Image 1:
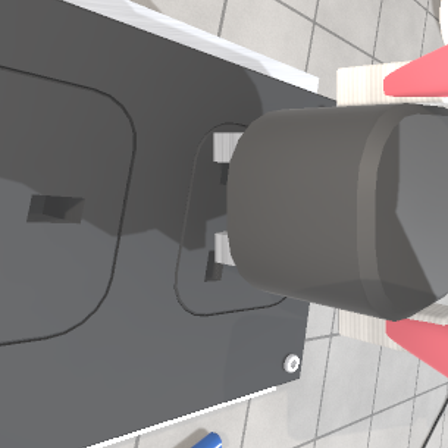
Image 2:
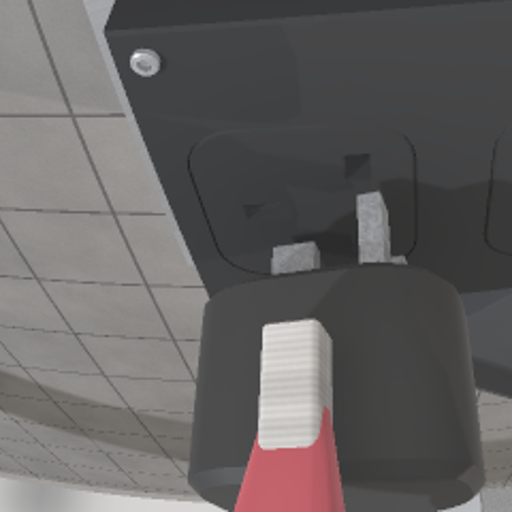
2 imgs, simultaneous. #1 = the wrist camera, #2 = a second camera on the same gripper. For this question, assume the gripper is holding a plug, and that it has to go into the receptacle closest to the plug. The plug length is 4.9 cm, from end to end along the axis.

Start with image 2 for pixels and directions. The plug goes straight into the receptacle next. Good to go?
Not yet. Tilt the plug's back end 2° to the near side, pivoting on its tip. Twist it 10° clockwise, as seen from its back end. Move the plug 4.9 mm left and 6.1 mm to the near side. Then push it straight in.
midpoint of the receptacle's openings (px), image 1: x=253, y=219
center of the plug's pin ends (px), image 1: x=253, y=192
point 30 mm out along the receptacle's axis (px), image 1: x=349, y=235
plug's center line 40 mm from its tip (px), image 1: x=394, y=203
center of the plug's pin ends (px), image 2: x=335, y=242
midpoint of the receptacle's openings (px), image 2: x=308, y=209
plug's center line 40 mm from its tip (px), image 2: x=338, y=449
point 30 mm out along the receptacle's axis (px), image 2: x=306, y=358
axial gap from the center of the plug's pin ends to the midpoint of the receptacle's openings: 3.1 mm
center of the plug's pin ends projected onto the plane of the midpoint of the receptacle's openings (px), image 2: x=335, y=228
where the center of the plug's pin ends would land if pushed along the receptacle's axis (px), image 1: x=244, y=191
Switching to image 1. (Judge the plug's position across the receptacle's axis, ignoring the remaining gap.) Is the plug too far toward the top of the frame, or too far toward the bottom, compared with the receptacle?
Too far toward the top
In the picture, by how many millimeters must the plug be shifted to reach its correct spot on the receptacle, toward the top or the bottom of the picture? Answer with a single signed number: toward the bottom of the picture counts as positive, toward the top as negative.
+6.3 mm
